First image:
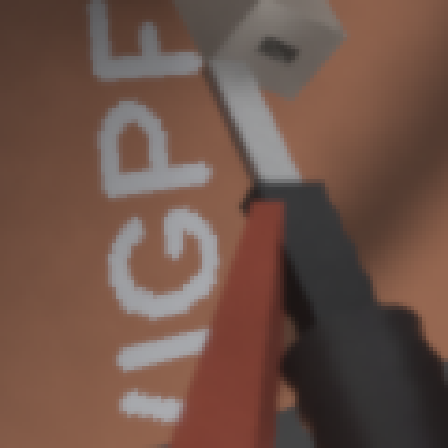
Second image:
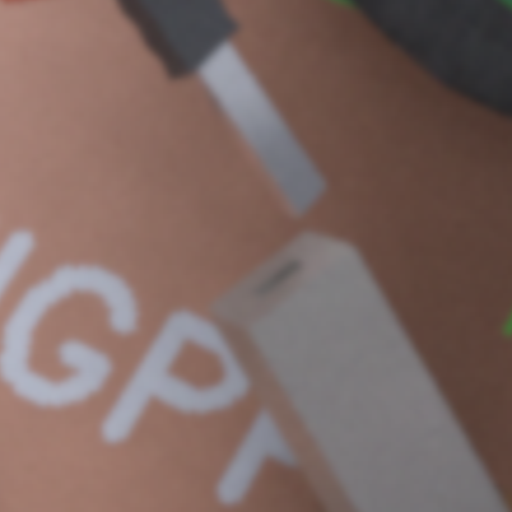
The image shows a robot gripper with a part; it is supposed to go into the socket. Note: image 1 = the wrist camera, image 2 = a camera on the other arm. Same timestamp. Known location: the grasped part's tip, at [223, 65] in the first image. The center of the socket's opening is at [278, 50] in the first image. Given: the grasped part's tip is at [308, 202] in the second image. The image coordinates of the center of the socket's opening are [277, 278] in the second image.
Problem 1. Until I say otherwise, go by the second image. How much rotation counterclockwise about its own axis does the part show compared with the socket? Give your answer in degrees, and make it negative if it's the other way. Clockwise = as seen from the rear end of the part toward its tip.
17

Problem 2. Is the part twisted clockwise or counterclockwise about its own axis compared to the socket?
Counterclockwise

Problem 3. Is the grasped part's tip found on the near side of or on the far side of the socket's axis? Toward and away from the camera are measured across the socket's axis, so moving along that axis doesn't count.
Far side

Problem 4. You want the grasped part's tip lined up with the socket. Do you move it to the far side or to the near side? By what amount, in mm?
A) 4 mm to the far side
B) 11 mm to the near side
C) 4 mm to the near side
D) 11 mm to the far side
C

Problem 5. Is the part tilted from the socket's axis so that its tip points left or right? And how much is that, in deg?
4° right

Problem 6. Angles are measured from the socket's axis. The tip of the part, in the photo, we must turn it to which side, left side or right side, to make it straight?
left

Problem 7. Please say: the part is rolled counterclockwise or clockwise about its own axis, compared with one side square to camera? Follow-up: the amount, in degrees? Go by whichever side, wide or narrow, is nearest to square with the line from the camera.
Unclear from this view: probably between 6° counterclockwise and 52° counterclockwise. A closer look or another angle would help.

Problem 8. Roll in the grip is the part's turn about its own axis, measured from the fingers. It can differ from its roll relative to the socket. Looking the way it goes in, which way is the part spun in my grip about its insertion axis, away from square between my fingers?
Clockwise

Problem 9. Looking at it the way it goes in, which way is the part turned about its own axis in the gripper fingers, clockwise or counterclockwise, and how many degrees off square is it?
27° clockwise

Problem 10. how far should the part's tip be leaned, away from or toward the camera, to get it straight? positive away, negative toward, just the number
+3°

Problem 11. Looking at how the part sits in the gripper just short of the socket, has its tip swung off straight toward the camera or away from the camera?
Its tip has swung 3° toward the camera.

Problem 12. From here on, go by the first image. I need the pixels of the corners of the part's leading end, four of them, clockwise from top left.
[206, 58], [245, 61], [239, 72], [200, 70]

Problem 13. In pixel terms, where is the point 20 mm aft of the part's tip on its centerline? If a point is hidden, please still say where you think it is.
[305, 245]

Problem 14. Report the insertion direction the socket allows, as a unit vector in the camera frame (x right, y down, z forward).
[-0.41, -0.62, 0.67]

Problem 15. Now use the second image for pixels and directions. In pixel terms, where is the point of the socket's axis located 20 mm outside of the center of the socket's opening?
[151, 67]

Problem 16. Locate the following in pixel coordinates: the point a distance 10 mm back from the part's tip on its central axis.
[239, 102]

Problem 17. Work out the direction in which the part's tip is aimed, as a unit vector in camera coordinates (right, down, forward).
[0.55, 0.81, 0.21]

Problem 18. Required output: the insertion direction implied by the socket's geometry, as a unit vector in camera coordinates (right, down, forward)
[0.48, 0.84, 0.25]

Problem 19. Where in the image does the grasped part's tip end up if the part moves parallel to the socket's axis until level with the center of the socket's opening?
[324, 229]

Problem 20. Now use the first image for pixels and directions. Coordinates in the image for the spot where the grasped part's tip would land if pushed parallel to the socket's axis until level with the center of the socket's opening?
[213, 46]

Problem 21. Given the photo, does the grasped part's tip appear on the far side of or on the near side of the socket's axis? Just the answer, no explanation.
Near side

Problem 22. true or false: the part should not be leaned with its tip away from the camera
false
